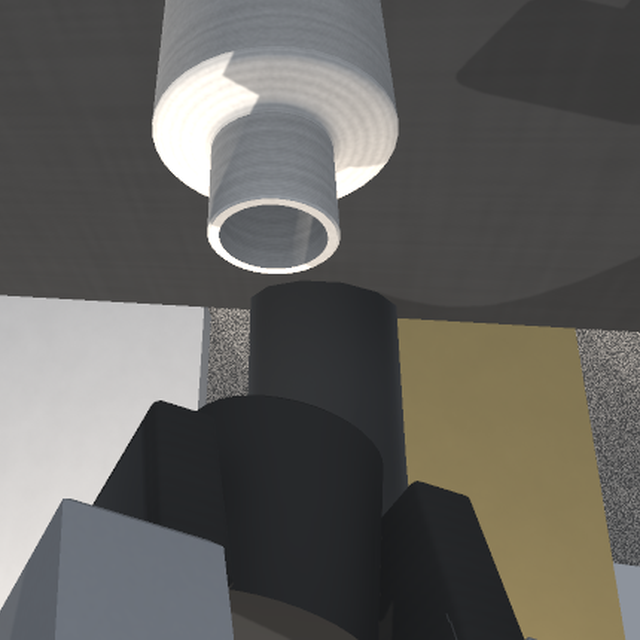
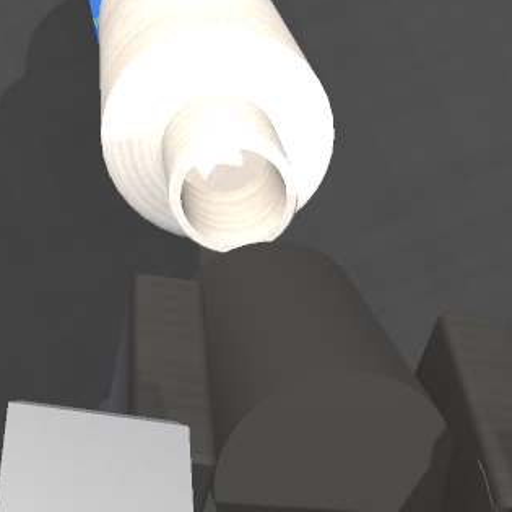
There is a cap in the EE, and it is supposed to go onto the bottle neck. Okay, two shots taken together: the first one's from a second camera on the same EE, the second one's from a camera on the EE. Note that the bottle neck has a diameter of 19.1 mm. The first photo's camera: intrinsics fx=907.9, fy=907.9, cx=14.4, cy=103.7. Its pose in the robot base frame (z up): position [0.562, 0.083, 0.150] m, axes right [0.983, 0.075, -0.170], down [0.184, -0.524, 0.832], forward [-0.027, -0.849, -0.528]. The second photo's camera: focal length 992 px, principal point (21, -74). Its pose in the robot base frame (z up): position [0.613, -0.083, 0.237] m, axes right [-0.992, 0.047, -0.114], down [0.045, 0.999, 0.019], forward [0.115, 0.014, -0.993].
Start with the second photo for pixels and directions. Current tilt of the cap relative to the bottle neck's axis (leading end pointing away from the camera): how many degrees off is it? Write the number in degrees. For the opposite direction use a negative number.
-3
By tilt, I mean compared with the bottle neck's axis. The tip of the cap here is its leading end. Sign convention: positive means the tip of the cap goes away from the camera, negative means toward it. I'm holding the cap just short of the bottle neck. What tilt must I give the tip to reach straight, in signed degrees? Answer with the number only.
3
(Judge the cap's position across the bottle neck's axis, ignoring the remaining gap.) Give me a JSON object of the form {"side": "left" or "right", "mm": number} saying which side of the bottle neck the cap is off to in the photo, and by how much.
{"side": "left", "mm": 0.8}
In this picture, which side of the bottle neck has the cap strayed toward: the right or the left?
It has strayed toward the left.
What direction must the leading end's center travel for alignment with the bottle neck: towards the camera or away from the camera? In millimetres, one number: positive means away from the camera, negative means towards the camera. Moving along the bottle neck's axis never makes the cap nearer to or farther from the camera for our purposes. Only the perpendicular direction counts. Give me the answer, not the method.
0.2
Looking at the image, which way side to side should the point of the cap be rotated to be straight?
Right
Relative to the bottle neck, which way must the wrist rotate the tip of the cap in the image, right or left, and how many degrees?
Right, 7 degrees
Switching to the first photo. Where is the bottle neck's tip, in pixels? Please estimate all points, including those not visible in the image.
(272, 237)
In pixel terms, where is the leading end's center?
(282, 447)
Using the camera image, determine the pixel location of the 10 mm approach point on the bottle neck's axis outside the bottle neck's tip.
(273, 295)
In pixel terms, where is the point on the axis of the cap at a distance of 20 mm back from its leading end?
(263, 615)
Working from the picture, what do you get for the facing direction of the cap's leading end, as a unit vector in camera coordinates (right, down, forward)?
[0.31, -0.65, 0.69]
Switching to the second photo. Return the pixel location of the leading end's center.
(264, 329)
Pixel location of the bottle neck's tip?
(233, 196)
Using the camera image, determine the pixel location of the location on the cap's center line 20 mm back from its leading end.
(325, 457)
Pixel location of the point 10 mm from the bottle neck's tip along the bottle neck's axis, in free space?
(243, 231)
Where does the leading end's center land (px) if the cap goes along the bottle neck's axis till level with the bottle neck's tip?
(227, 196)
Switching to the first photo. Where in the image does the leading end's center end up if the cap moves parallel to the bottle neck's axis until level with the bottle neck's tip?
(278, 239)
